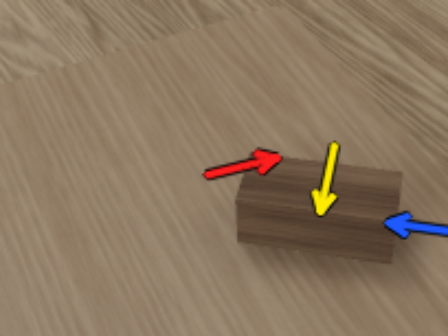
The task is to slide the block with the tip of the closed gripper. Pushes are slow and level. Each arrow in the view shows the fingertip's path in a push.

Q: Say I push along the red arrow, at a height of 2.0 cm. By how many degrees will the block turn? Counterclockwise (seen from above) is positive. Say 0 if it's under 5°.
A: -19
